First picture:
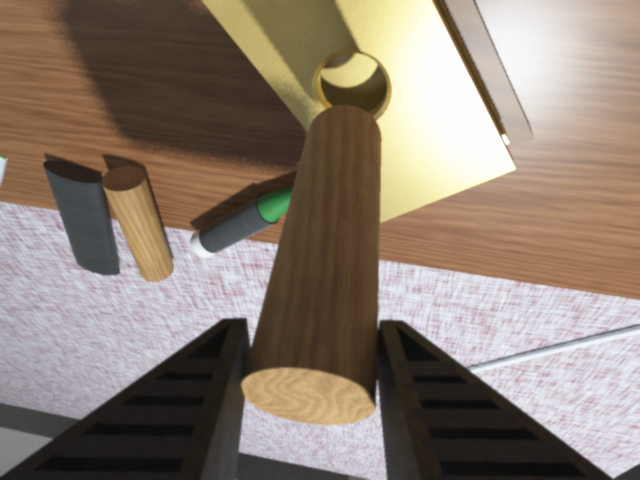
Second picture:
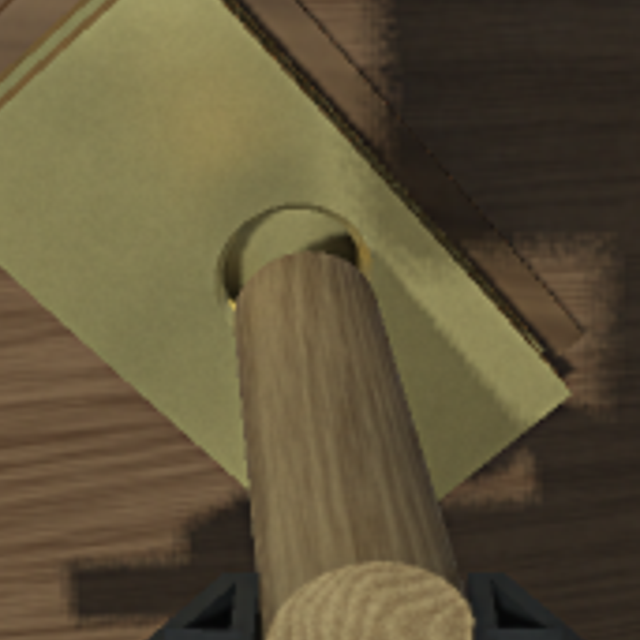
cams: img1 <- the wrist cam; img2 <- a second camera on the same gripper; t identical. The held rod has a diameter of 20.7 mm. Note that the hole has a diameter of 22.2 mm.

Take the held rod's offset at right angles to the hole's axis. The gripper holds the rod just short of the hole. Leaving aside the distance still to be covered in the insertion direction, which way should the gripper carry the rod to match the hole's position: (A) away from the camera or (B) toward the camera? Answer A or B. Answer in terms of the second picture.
A
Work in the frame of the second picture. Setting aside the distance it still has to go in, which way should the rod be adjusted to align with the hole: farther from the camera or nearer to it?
Farther
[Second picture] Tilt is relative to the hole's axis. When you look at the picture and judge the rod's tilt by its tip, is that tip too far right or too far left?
The tip is too far right.
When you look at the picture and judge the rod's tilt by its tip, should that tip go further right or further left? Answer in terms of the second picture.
The tip should go further left.
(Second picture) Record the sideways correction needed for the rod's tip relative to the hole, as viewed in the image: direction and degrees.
Left, 4°
